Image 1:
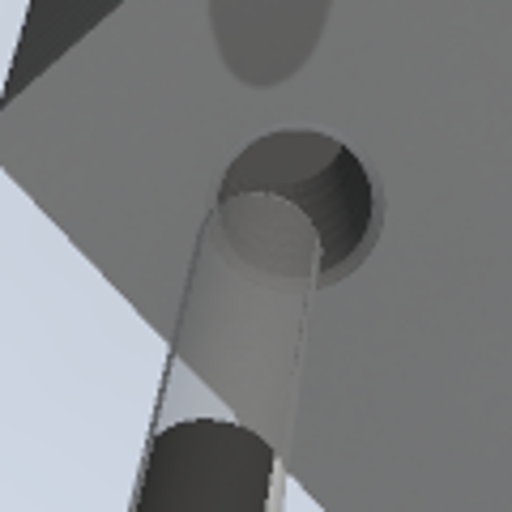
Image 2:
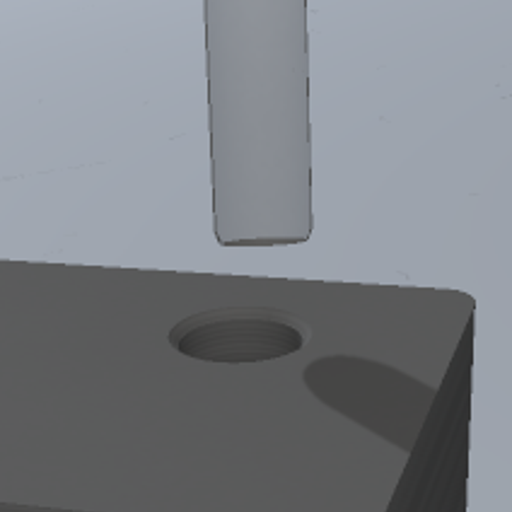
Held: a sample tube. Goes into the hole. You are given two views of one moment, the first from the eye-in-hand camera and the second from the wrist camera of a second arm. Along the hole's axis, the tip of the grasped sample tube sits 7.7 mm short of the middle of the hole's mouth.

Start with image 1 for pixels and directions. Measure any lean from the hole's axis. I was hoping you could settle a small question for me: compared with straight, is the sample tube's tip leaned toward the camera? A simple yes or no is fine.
Yes
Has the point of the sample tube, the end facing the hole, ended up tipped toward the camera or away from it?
Toward the camera
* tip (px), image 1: [260, 242]
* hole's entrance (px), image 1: [295, 207]
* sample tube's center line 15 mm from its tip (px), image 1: [235, 362]
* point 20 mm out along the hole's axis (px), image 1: [310, 301]
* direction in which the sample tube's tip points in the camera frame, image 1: [0.13, -0.55, 0.82]
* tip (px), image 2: [263, 242]
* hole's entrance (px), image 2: [240, 333]
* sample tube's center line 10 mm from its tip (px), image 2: [259, 121]
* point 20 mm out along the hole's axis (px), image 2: [231, 105]
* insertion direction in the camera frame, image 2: [0.05, 0.85, 0.53]
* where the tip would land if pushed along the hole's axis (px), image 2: [266, 325]
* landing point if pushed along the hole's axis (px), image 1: [256, 208]
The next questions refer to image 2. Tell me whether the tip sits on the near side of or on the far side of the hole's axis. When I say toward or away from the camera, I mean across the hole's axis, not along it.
far side
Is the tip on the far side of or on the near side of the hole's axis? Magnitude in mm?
1.5 mm to the far side
